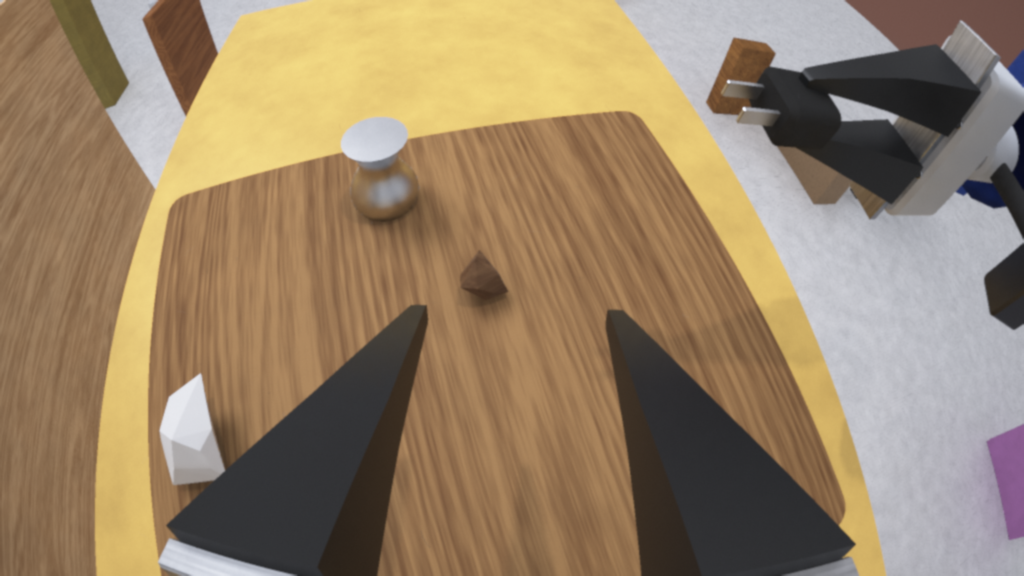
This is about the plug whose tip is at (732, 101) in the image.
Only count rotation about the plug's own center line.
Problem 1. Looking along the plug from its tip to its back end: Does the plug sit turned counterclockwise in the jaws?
No

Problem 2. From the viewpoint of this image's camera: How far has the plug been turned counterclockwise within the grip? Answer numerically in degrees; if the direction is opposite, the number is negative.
-6.6

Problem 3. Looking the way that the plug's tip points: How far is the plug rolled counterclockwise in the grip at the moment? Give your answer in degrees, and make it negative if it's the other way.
6.6
